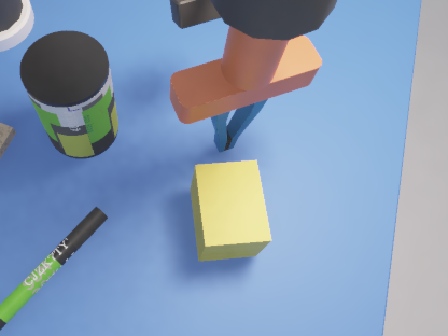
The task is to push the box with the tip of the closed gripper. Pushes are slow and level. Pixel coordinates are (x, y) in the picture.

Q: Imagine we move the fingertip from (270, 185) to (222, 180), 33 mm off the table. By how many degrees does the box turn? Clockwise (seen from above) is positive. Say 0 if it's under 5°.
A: -42

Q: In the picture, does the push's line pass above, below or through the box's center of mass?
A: Above it

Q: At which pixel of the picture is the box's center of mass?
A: (226, 212)

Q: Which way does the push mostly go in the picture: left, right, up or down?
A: left
